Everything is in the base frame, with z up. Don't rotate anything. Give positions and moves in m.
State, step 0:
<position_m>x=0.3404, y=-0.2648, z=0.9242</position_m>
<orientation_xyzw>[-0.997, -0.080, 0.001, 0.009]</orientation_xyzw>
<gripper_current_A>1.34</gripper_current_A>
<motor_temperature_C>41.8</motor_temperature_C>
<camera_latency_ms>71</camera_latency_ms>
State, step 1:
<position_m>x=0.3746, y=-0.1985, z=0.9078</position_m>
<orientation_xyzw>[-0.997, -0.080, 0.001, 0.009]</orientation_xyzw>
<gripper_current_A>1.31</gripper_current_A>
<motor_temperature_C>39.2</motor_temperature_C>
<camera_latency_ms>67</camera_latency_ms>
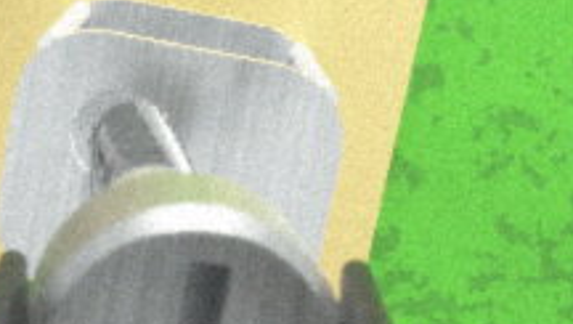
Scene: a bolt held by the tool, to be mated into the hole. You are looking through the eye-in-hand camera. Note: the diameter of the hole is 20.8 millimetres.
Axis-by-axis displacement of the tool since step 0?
x=0.0342, y=0.0663, z=-0.0164
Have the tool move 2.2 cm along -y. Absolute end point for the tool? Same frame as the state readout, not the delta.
x=0.3746, y=-0.2205, z=0.9078
